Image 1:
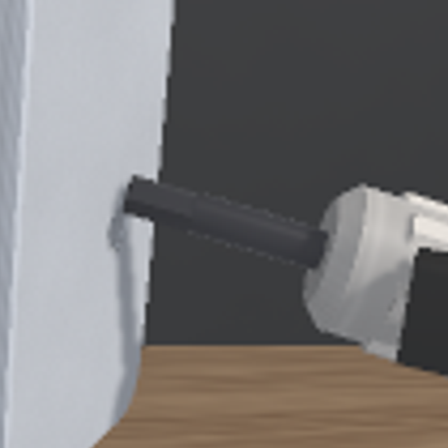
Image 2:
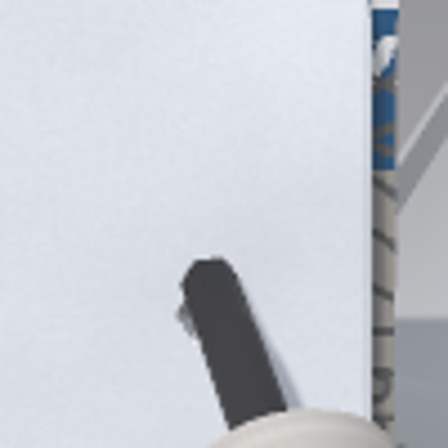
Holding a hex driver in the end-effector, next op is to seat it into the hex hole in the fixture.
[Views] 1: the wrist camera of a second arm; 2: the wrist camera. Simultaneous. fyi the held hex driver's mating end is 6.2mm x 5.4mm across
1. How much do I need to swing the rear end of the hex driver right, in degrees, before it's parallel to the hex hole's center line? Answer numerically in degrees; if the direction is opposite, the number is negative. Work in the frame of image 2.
-18

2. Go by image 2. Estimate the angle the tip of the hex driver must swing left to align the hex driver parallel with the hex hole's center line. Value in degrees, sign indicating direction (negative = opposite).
-18

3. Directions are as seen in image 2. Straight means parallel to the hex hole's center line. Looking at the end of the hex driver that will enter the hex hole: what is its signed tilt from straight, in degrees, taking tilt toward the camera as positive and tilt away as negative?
8°

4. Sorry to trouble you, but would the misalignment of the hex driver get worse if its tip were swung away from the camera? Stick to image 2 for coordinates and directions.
No

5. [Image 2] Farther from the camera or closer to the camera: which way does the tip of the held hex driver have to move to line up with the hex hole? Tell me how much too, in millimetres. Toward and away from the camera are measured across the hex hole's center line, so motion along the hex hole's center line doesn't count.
farther, 5.6 mm

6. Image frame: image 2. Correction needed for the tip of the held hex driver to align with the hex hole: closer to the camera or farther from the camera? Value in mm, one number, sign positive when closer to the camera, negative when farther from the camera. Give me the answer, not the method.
-5.6

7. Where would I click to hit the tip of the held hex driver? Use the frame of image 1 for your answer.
(126, 193)

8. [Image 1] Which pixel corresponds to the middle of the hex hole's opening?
(116, 229)

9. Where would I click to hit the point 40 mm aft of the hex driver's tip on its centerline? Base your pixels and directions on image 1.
(383, 270)

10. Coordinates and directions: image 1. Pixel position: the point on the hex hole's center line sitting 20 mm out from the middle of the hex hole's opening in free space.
(246, 253)

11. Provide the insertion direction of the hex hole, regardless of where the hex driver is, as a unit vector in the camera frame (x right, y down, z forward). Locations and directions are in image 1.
[-0.91, -0.22, 0.36]

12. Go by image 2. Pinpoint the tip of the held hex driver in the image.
(208, 276)

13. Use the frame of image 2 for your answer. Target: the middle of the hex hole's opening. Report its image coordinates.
(207, 317)

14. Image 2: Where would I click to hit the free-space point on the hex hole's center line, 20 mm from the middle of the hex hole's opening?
(192, 421)

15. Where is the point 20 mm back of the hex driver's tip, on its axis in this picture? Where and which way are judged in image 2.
(252, 403)

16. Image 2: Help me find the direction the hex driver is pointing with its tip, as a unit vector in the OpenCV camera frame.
[-0.28, -0.53, 0.80]

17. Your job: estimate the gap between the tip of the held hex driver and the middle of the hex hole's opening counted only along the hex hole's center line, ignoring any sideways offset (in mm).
0.9 mm

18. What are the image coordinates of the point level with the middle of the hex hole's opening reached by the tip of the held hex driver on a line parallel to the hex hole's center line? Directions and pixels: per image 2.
(208, 272)

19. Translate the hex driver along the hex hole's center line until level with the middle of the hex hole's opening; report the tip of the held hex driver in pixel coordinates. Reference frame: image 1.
(120, 192)
